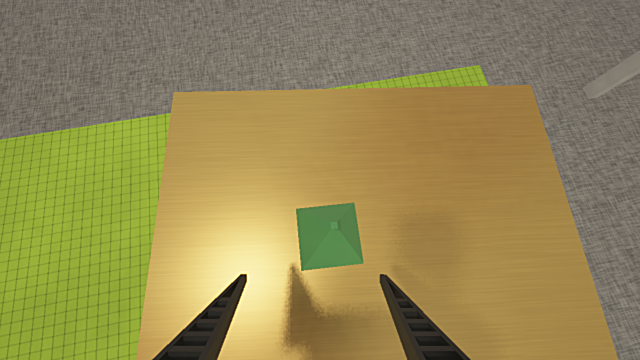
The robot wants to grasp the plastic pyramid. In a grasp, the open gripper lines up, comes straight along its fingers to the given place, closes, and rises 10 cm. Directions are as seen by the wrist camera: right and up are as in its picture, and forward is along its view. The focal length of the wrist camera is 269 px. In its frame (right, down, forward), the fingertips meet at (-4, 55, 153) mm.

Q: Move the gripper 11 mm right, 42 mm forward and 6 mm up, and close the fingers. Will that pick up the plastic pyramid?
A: No

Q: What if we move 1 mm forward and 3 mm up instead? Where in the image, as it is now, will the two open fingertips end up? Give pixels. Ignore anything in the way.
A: (247, 271) and (379, 271)

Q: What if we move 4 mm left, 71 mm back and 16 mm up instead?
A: (170, 310) and (419, 310)

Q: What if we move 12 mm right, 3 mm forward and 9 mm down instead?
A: (270, 290) and (399, 291)

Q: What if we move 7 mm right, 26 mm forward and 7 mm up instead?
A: (268, 251) and (381, 252)

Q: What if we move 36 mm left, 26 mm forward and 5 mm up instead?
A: (202, 255) and (316, 256)

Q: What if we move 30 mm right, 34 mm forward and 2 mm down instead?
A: (304, 262) and (412, 262)

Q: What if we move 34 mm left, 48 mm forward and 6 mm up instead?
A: (218, 246) and (319, 247)

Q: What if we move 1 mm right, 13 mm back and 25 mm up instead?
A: (242, 238) and (387, 239)
